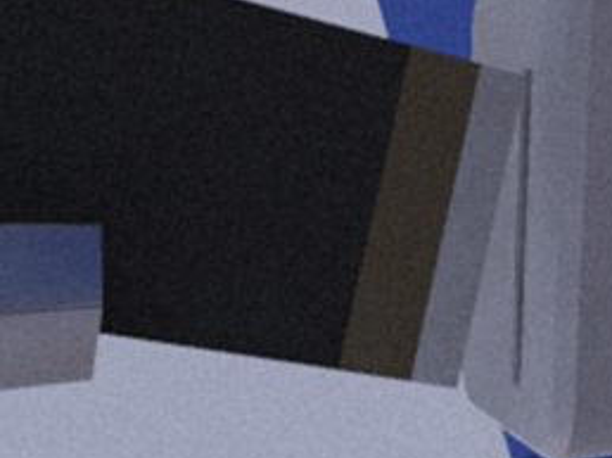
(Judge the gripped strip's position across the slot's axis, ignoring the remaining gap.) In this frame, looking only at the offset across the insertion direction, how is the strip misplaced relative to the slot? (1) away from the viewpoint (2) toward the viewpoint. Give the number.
2
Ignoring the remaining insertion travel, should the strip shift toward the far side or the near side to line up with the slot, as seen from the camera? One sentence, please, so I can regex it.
It should shift toward the far side.
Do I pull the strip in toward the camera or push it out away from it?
Push it out away from the camera, 3 mm.
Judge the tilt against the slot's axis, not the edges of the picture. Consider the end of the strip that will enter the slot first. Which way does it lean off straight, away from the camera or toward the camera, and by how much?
Toward the camera, 11°
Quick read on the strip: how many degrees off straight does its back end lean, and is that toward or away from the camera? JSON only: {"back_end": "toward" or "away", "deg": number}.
{"back_end": "away", "deg": 11}
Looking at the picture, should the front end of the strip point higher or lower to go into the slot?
higher
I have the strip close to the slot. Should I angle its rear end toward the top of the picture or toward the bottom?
Bottom
